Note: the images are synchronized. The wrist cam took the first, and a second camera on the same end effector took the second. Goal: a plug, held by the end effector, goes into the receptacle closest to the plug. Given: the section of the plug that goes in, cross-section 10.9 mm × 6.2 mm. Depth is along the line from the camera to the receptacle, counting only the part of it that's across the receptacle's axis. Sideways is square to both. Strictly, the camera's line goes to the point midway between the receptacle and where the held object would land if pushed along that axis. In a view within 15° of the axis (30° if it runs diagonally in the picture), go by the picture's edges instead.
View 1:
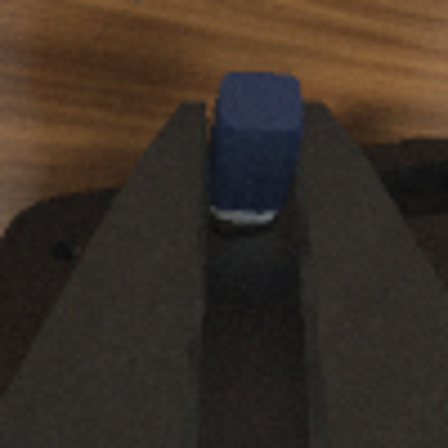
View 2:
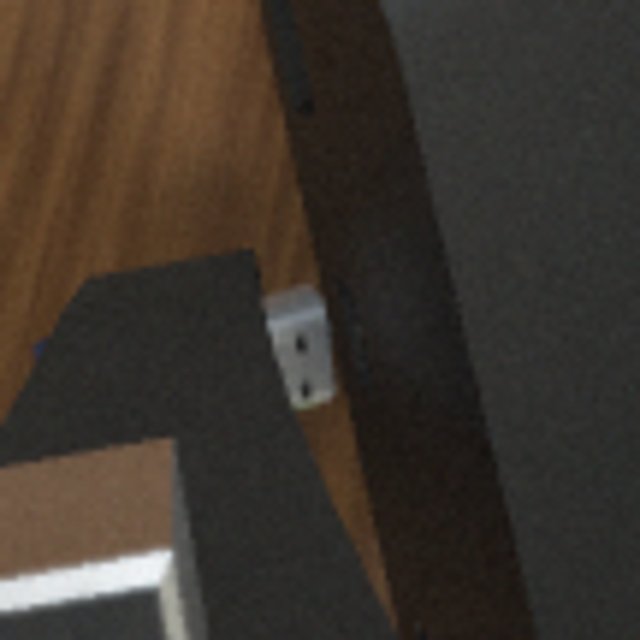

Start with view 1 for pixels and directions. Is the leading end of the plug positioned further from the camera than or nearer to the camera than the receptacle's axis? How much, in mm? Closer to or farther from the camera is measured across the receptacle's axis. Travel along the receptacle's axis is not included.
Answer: 0.8 mm further
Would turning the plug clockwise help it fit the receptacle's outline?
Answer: No.
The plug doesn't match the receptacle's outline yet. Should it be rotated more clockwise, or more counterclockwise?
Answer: It should be rotated more counterclockwise.
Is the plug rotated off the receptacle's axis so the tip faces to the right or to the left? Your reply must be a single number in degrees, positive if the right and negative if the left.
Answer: -5.3
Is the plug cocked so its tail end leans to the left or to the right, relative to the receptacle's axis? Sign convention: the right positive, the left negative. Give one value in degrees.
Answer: +5.3
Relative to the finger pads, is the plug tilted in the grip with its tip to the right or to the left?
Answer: Left
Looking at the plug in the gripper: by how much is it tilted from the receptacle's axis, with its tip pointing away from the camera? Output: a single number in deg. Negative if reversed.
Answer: +2.1
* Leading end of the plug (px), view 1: x=243, y=204
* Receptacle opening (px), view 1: x=243, y=220
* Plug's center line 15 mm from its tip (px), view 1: x=251, y=155
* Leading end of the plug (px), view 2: x=321, y=340
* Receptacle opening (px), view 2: x=354, y=333
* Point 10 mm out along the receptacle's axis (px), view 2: x=266, y=366
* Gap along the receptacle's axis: 3.5 mm
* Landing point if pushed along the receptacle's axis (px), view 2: x=351, y=329
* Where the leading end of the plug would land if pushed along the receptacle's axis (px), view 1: x=243, y=216
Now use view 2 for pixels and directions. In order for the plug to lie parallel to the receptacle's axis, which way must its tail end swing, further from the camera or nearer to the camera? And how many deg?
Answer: 4.7° further
